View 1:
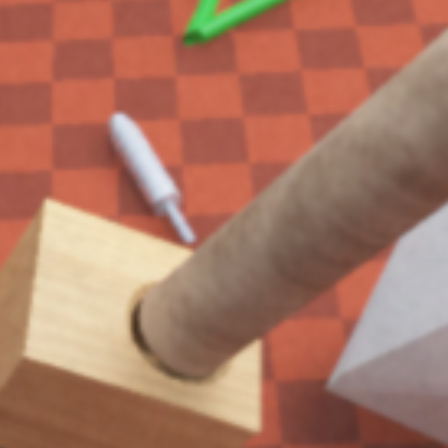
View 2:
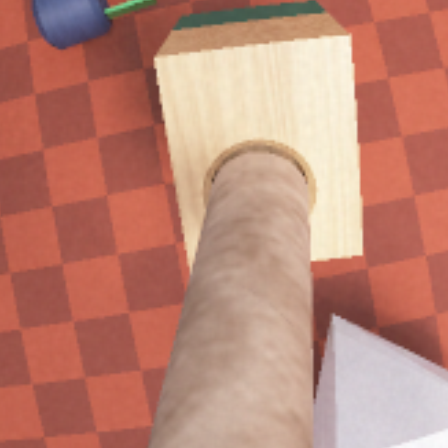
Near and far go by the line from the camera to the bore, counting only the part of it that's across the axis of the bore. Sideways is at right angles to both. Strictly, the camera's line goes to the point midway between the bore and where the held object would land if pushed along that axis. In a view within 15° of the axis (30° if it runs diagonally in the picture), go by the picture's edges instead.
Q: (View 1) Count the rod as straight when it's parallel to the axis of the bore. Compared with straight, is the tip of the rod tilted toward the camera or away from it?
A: The tip is tilted 2° away from the camera.
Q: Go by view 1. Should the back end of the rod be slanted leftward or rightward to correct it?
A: It should be slanted leftward.
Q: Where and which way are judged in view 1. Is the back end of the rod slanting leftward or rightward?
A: It slants rightward.
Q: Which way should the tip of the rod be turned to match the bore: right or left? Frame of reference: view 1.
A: Right
